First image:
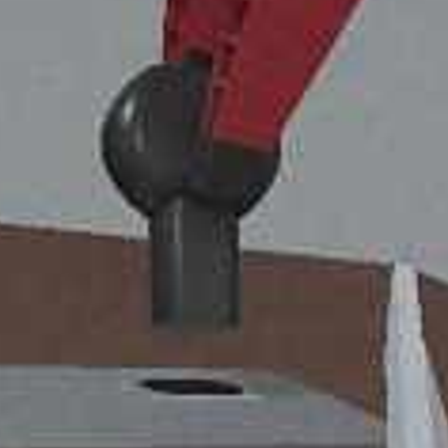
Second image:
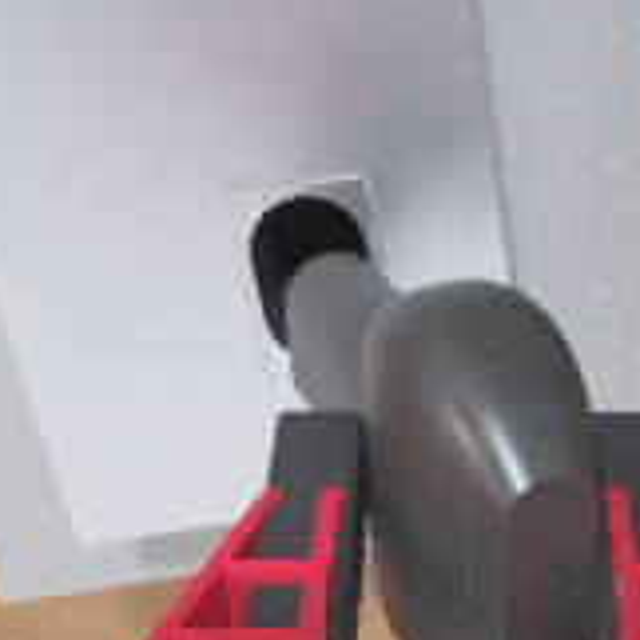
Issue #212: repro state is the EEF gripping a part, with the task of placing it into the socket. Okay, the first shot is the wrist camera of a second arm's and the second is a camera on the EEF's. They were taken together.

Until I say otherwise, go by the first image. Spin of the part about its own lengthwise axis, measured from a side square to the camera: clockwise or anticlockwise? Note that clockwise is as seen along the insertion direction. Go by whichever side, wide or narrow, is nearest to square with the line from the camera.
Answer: anticlockwise

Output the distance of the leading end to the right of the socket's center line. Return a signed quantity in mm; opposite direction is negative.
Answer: -1

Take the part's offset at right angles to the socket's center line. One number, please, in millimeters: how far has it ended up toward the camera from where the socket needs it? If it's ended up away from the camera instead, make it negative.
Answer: -3 mm

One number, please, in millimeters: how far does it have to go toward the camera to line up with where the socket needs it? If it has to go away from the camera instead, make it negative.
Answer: +3 mm

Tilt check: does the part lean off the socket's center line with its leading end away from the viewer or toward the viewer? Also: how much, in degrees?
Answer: 18.4° toward

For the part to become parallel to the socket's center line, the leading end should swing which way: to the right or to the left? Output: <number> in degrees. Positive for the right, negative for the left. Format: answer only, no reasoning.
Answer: -8.5

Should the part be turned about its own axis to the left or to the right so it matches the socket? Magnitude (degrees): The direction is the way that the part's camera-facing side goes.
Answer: 8.4° right
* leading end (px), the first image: (196, 325)
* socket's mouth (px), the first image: (191, 387)
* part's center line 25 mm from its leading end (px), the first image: (193, 210)
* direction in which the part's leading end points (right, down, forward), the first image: [0.03, 0.97, -0.25]
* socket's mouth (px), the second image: (315, 282)
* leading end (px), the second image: (334, 329)
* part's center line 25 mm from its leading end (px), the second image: (414, 423)
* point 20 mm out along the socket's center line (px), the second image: (310, 357)
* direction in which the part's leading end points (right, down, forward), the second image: [-0.41, -0.46, 0.79]
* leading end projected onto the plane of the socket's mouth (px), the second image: (336, 284)
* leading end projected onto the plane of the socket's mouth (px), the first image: (189, 384)
